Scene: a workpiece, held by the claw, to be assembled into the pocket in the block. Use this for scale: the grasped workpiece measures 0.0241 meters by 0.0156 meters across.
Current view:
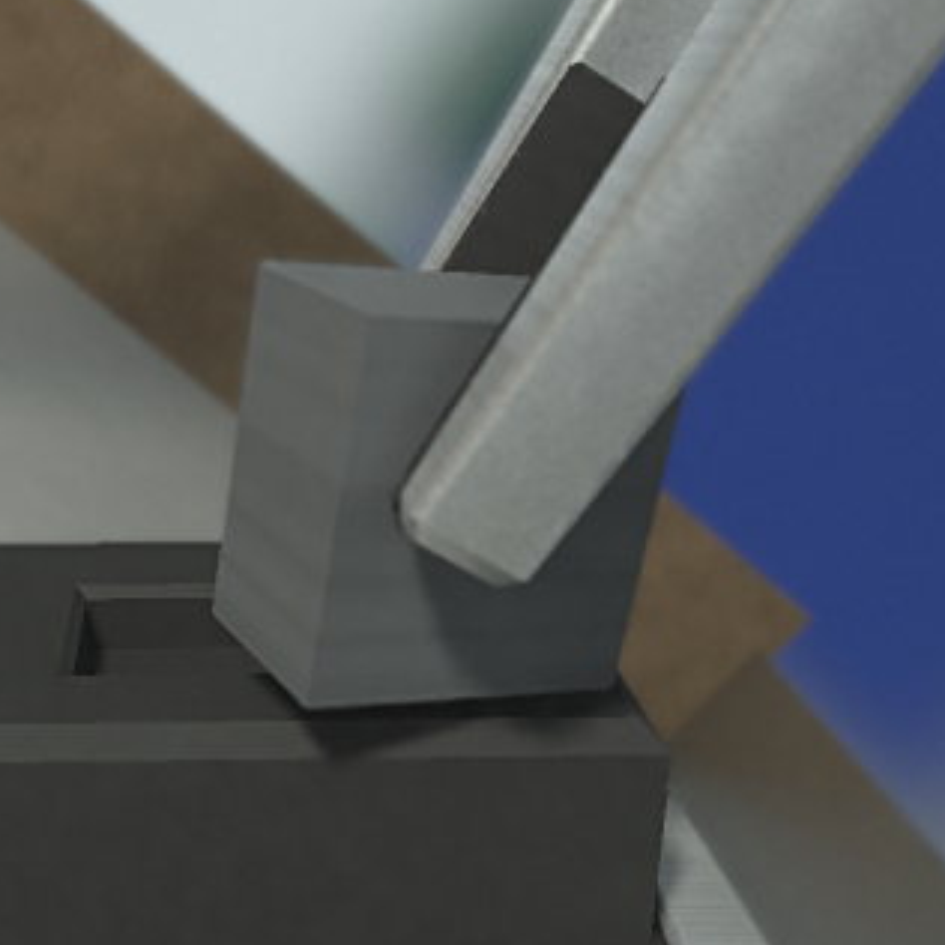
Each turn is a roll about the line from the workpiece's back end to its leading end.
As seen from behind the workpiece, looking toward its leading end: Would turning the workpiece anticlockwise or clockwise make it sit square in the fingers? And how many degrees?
22° clockwise

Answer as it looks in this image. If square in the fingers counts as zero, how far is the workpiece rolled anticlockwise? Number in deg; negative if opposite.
22

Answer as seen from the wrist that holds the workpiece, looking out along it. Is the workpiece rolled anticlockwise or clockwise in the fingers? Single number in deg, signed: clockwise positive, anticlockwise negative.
-22
